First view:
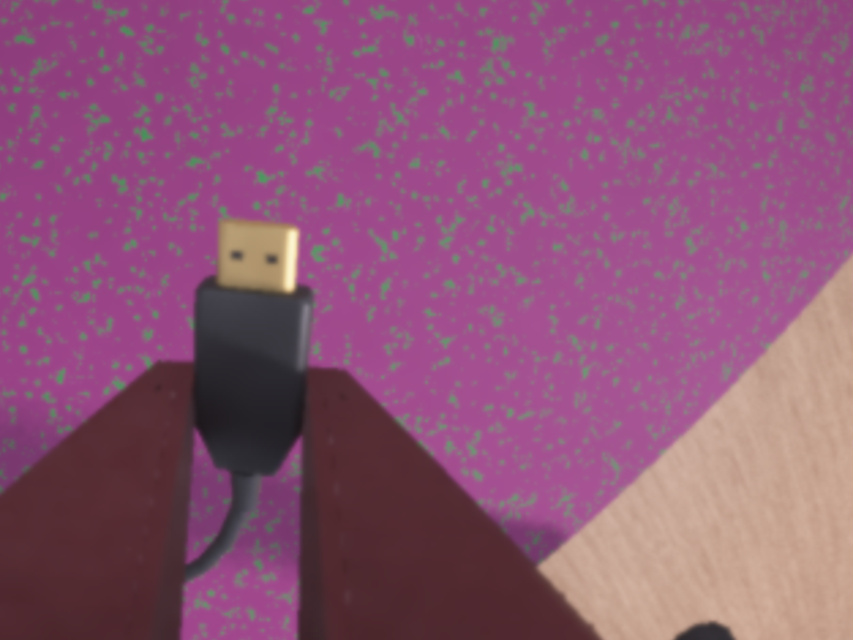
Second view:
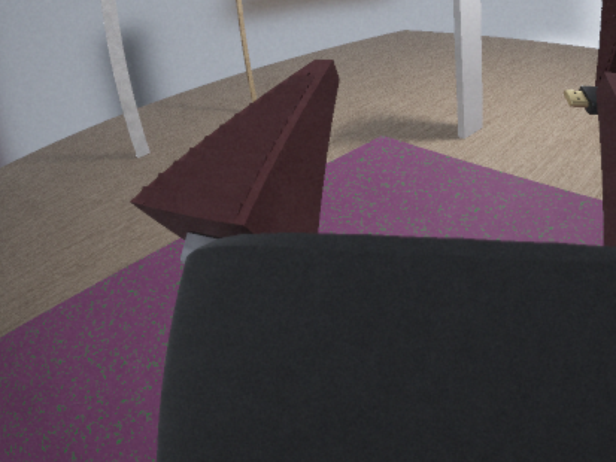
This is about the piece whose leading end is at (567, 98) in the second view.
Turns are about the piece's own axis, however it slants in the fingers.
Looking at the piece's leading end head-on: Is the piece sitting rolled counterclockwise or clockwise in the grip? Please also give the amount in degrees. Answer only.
10.3 deg clockwise

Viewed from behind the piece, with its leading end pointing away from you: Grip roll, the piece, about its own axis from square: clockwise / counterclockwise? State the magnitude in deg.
10.3 deg counterclockwise
